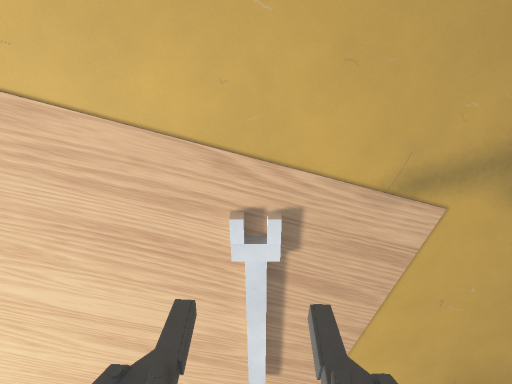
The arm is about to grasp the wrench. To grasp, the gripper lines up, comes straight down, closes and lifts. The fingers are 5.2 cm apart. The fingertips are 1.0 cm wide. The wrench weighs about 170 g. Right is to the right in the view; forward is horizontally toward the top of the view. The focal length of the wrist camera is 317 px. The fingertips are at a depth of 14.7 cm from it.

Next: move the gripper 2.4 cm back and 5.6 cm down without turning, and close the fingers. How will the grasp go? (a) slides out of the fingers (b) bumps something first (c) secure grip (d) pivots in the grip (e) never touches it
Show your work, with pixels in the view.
Open fingertips: [214, 263] and [294, 266]
Their height above the table: 0.5 cm
Way in: clear.
The fingers overlap it by 0.3 cm from their tips.
Width at the pads: 1.4 cm
Once gripped, the pads press on it head-on.
Weight: about 170 g
Center of mass: [256, 304], 3.8 cm horizontally from the middle of where it's gripped
The pads can hold that.
Answer: c

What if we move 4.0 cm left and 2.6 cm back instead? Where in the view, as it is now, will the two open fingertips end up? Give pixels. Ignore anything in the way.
[121, 341] and [224, 344]

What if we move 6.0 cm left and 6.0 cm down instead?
[118, 228] and [200, 231]

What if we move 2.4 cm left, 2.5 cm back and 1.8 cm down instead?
[163, 312] and [257, 316]

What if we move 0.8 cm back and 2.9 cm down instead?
[207, 275] and [301, 279]

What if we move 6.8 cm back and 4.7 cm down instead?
[217, 320] and [292, 323]

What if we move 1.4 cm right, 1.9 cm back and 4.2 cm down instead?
[234, 273] and [320, 276]
